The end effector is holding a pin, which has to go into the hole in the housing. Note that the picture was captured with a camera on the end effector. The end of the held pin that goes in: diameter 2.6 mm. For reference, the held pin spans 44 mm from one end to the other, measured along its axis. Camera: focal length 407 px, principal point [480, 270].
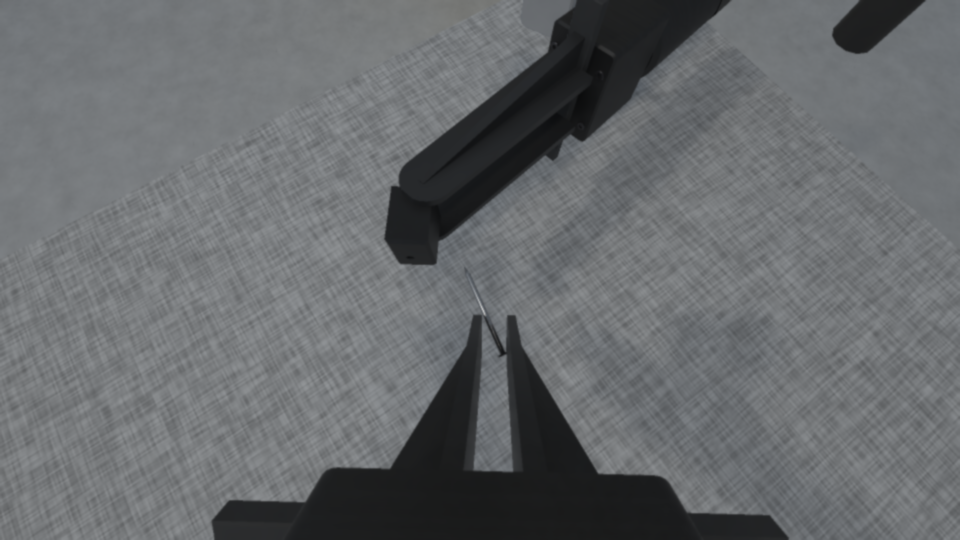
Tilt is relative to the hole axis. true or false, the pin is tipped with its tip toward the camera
true
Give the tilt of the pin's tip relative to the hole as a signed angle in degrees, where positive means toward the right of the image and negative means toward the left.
-27°
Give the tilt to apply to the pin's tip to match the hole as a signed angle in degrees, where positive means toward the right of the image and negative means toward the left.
+27°
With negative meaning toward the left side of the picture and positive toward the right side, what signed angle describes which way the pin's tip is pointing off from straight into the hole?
-27°
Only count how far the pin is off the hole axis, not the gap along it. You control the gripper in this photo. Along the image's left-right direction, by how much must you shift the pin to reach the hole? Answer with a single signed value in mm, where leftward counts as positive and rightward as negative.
+25 mm
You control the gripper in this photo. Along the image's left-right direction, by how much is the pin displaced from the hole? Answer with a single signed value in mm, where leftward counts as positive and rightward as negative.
-25 mm
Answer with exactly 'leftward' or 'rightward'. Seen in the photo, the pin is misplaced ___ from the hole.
rightward
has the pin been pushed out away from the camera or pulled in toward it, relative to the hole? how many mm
pushed out away from the camera, 5 mm
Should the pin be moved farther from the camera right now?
No
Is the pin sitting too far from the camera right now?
Yes
